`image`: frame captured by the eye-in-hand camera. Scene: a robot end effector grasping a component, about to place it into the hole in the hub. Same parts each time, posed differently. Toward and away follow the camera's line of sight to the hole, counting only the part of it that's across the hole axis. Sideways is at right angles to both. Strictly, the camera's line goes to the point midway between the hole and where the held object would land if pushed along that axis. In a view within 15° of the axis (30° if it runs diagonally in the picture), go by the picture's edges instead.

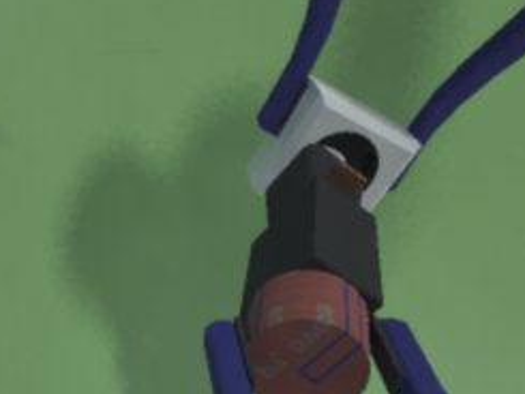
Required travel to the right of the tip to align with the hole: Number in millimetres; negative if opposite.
5.7

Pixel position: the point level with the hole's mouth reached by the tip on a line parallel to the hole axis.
(310, 167)

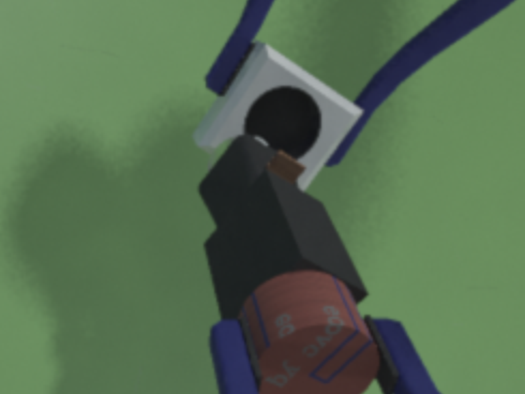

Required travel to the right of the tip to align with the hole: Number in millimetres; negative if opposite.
11.5

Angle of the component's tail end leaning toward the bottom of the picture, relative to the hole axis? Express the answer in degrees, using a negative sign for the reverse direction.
14

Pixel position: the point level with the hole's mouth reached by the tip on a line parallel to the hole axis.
(235, 156)

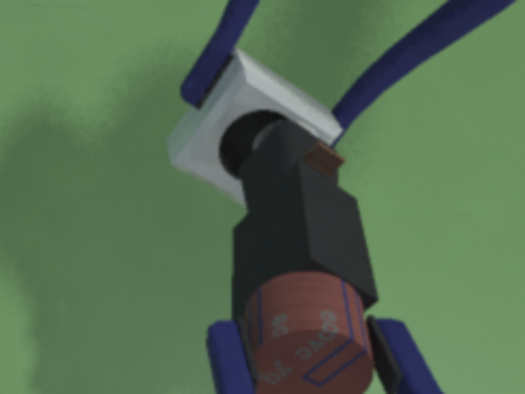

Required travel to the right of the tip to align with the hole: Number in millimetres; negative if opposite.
-5.8

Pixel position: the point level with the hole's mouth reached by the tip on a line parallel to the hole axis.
(284, 144)

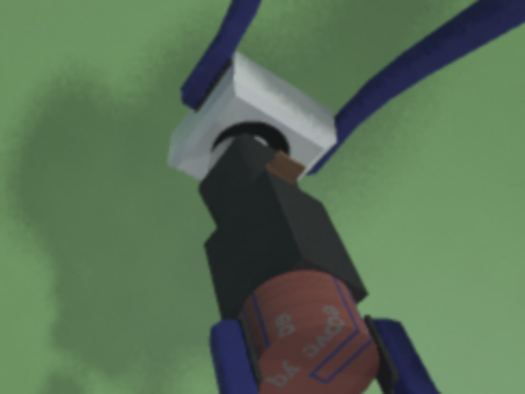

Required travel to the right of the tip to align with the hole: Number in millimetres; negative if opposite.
2.4

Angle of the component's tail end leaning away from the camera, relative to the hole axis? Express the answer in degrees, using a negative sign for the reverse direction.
-8

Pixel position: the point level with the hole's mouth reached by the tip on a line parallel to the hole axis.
(240, 152)

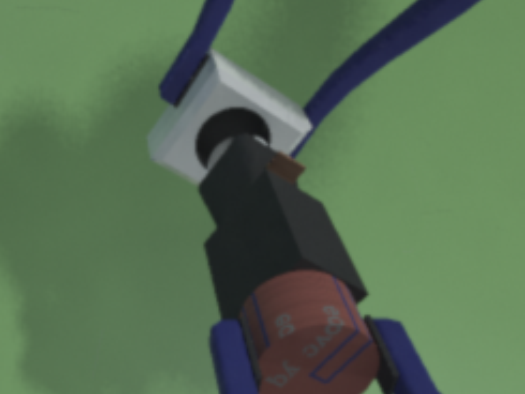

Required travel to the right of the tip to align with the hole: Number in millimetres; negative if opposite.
0.0

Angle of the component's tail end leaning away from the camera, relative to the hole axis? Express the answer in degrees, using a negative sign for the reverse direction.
0

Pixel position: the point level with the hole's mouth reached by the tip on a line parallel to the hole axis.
(232, 143)

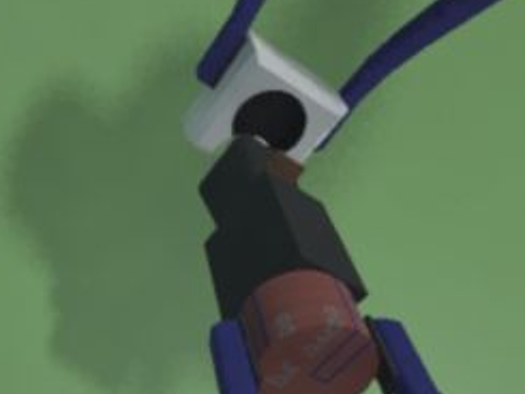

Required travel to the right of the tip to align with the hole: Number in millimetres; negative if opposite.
9.6

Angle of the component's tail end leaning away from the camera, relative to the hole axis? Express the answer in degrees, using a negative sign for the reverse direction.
-1

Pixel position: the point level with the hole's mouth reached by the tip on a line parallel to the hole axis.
(231, 134)

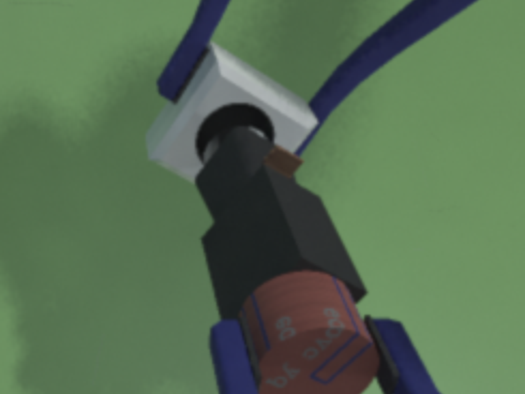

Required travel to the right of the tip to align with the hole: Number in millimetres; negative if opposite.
0.8

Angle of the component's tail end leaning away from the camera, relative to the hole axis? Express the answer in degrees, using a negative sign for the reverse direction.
2

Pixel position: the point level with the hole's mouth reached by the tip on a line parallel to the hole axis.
(234, 148)

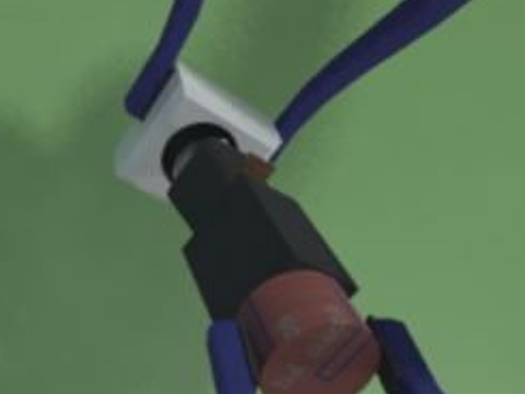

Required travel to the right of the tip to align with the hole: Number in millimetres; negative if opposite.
-0.8

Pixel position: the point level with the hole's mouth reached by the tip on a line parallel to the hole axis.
(203, 158)
